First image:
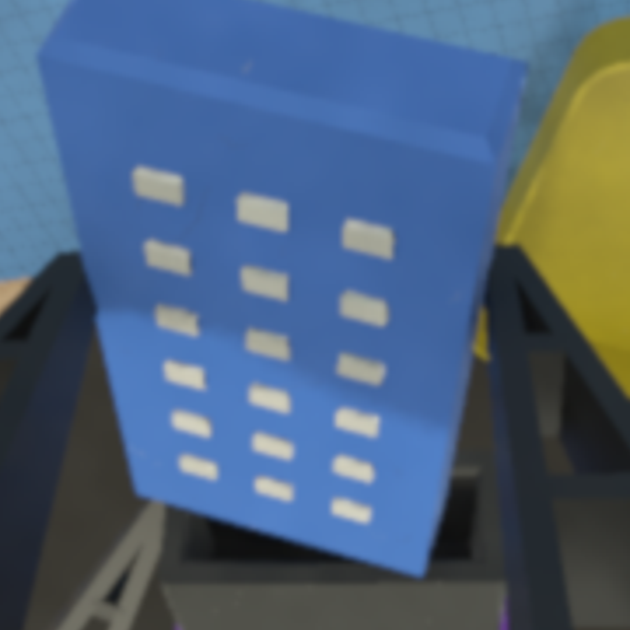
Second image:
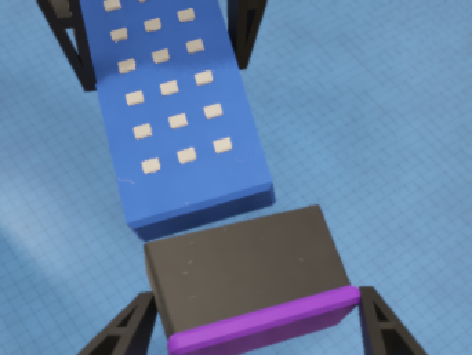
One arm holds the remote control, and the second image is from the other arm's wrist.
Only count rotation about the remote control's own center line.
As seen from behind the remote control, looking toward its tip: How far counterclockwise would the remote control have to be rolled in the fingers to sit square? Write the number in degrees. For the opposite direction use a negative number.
15.9
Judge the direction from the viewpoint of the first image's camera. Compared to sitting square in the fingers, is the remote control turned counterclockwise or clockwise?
clockwise
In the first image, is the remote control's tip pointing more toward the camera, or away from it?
away
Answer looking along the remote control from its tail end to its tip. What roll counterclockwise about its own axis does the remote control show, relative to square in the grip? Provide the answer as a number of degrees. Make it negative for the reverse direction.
-15.9
